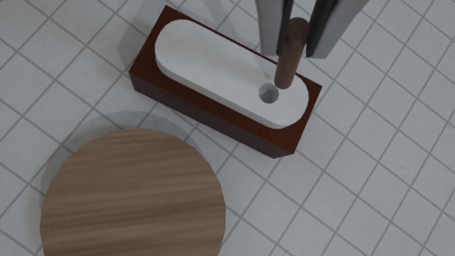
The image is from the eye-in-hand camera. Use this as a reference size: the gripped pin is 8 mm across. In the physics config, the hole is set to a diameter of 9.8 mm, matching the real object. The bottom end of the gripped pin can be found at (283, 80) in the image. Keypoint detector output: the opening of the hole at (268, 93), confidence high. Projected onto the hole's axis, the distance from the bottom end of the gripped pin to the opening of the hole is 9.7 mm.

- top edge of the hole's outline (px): (268, 82)
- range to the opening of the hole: 17.1 cm
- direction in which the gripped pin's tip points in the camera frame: [0.05, 0.23, 0.97]
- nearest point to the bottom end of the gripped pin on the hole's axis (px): (274, 87)
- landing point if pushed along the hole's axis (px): (276, 86)

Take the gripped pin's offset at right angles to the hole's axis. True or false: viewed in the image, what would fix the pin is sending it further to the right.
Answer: False

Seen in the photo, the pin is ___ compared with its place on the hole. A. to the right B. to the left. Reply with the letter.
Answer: A

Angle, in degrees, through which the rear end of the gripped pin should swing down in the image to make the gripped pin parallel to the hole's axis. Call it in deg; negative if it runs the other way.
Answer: 4

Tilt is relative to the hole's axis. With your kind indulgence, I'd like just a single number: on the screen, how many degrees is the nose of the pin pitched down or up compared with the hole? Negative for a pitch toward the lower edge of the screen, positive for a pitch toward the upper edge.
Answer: -4°

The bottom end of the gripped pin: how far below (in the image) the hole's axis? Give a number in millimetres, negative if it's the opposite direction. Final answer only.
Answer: -3.3

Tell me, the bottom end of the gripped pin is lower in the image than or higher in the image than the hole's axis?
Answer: higher

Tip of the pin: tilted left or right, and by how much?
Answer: Right by 12°

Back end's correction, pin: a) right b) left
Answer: a
